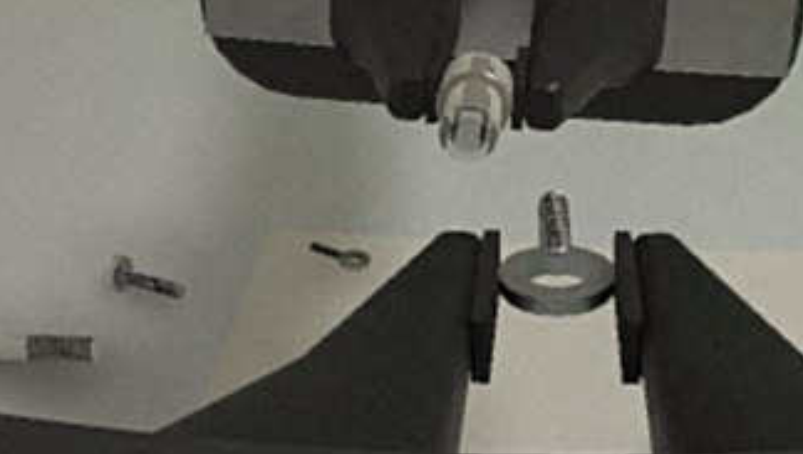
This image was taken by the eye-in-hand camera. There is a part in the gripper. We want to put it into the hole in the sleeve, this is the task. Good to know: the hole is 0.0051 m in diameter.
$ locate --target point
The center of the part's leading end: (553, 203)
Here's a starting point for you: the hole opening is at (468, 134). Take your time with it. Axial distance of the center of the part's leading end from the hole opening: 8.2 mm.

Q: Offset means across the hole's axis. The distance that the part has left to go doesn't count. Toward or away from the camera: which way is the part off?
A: Away from the camera

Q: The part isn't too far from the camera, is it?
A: Yes, it is.

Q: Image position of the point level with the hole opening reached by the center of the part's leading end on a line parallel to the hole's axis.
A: (552, 181)

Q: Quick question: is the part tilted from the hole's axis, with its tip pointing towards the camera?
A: yes

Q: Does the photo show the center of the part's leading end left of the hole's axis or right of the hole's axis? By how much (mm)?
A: 12 mm right

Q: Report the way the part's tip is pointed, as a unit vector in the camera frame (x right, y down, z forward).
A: [-0.02, -0.22, 0.97]
